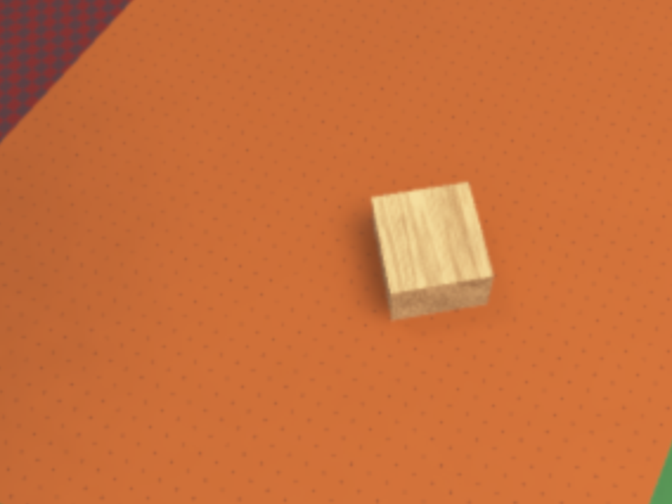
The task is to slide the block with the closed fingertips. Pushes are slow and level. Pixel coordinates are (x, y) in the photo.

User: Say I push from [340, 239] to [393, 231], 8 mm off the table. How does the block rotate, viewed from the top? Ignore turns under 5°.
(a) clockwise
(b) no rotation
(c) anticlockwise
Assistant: a
